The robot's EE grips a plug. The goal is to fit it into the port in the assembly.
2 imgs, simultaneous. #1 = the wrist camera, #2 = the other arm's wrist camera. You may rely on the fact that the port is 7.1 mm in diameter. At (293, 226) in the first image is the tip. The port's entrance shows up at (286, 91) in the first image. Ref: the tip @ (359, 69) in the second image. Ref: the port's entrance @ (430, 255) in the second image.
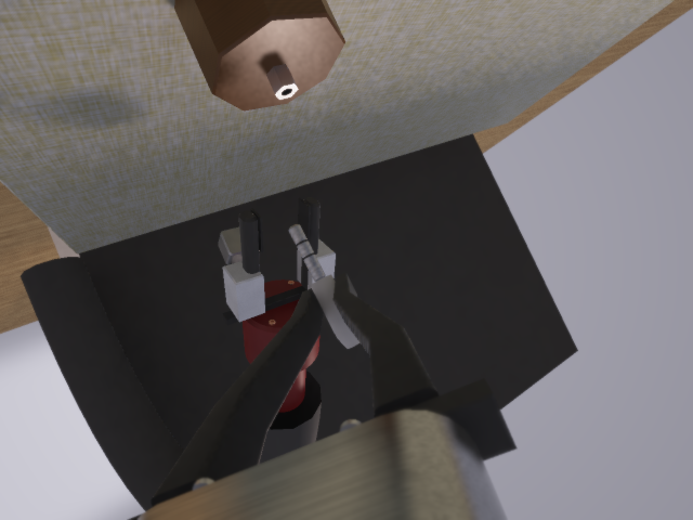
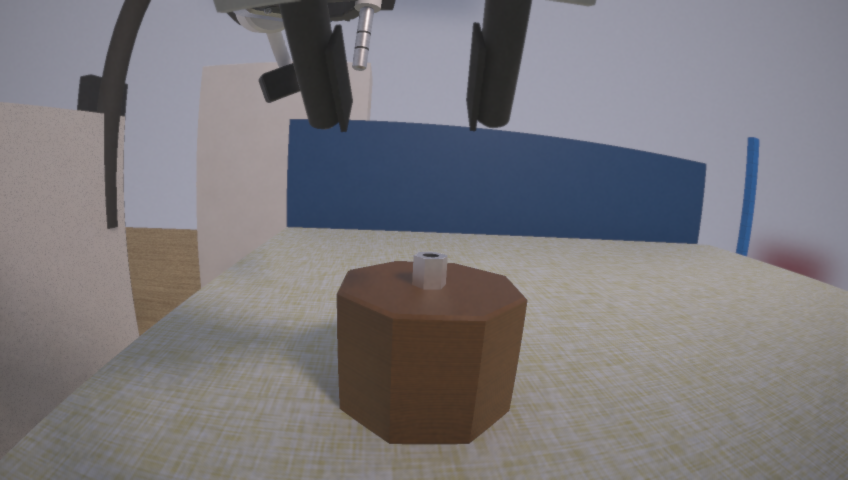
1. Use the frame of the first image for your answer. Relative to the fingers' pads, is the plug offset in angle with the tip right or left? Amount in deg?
Left, 3°
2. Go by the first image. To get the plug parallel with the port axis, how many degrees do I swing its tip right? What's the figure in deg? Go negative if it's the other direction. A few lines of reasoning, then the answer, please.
Tip at (293, 226)
50 mm back along its center line: (339, 316)
If it were straight, that would be at (334, 318)
The difference has a component of 5.3 px right
At about 2.05 px/mm, that's 5.3 / 2.05 = 2.6 mm
Its tail end leans asin(2.6 / 50) = 3° that way, so its tip points left
=> 3
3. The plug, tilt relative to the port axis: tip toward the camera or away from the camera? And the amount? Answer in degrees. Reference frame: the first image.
Away, 1°
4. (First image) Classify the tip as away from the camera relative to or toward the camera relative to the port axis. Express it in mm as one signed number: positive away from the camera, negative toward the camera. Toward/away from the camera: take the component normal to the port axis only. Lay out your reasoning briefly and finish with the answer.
The first image: tip at (293, 226), port at (286, 91)
The second image: tip at (359, 69), port at (430, 255)
Let g be the gap along the axis, d the offset away from the first image's camera, and s the offset to the right in the first image
s ≈ -26.3 mm
In the first image it looks 56.3 mm out along the axis: 0.88 g + 0.47 d + 0.03 s = 56.3
In the second image it looks 77.7 mm out along the axis: 0.97 g - 0.19 d + 0.12 s = 77.7
Solving: g = 78.4 mm, d = -25.3 mm
=> -25.3
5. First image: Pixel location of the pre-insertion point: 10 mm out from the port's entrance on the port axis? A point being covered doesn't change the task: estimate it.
(293, 107)
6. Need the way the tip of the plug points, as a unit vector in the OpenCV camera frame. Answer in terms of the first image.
[-0.46, -0.89, 0.07]
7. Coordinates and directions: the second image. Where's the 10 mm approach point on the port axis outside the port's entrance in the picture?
(432, 231)
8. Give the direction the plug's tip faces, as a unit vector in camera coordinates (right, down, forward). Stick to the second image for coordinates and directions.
[-0.10, 0.98, 0.15]
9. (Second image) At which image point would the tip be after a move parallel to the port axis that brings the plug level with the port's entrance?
(350, 246)
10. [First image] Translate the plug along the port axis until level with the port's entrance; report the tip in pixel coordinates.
(231, 88)
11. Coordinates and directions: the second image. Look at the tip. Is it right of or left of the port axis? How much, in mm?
Left, 34.7 mm
